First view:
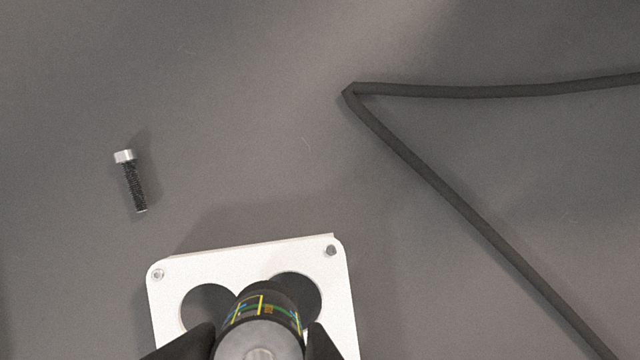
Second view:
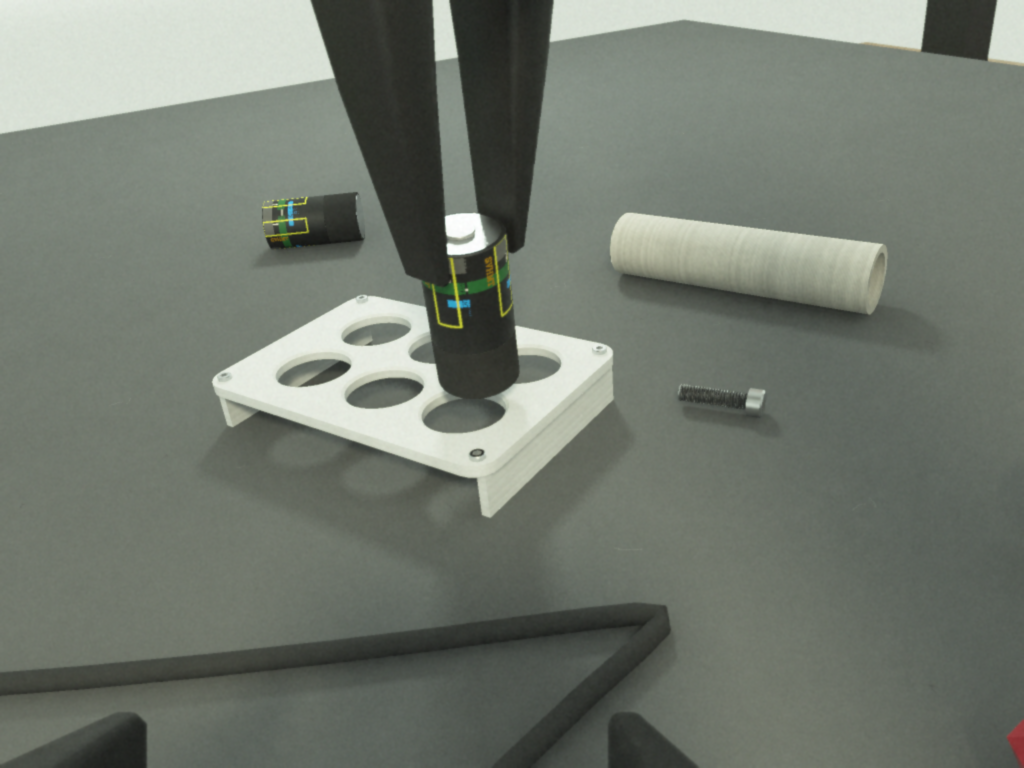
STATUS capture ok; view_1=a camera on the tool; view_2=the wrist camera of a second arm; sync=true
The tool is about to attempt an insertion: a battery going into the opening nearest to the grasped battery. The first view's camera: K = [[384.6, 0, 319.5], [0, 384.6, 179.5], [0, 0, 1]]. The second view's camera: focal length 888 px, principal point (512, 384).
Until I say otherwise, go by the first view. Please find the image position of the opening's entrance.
(289, 304)
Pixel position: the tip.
(265, 313)
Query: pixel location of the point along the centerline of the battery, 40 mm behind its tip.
(260, 351)
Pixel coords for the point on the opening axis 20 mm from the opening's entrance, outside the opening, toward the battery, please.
(285, 324)
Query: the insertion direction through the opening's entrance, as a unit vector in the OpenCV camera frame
[0.00, -0.03, 1.00]
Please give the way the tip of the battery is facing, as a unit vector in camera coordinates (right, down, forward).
[-0.11, 0.07, 0.99]
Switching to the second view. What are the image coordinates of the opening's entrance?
(463, 408)
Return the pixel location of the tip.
(478, 374)
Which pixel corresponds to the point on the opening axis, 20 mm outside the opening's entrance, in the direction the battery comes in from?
(455, 352)
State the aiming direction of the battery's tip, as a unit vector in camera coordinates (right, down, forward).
[0.08, 0.79, 0.61]
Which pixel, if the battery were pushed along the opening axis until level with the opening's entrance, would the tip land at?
(481, 396)
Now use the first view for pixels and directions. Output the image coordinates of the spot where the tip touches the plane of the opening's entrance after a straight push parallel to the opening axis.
(267, 306)
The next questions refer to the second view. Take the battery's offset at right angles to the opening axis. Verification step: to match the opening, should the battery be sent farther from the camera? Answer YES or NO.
NO
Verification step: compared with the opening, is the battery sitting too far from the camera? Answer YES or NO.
YES
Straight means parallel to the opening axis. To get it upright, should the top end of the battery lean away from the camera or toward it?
away
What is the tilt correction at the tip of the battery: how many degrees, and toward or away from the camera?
9° toward the camera
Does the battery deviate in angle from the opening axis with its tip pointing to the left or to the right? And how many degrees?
Right, 1°
